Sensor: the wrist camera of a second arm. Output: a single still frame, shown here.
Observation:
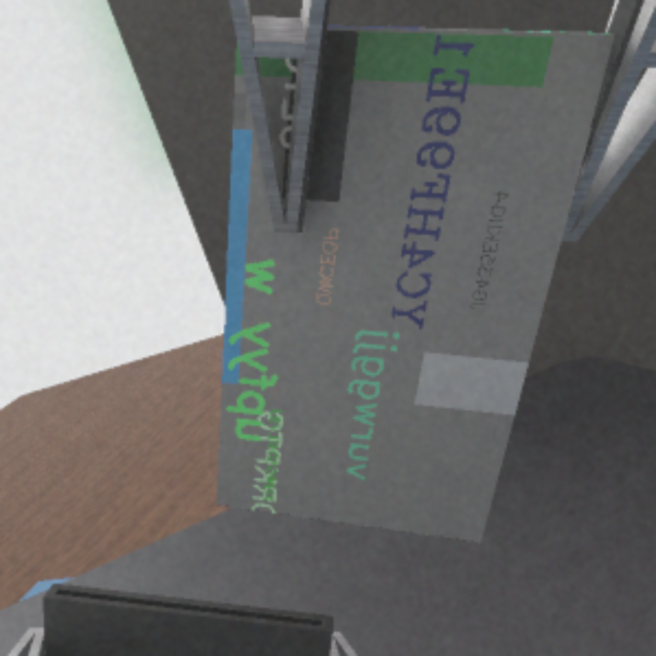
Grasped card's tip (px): [344, 522]
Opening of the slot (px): [187, 606]
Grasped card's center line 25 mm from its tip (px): [361, 411]
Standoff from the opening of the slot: 18 mm
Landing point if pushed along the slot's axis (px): [334, 598]
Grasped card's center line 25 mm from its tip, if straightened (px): [360, 403]
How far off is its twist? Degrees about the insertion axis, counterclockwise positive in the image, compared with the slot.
-4
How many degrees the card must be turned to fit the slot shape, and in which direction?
4° counterclockwise
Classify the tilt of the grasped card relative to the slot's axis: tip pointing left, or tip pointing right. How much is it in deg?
0°
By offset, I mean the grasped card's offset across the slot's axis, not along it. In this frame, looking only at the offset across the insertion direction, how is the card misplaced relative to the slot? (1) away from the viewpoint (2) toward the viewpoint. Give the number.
1
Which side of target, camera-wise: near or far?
Far.
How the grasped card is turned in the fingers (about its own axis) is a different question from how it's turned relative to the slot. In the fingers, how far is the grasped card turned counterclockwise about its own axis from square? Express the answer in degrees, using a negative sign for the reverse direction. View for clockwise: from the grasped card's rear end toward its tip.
-11
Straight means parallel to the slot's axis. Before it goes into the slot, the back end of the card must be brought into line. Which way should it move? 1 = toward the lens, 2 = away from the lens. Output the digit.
2
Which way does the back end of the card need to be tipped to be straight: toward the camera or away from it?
The back end needs to be tipped away from the camera.
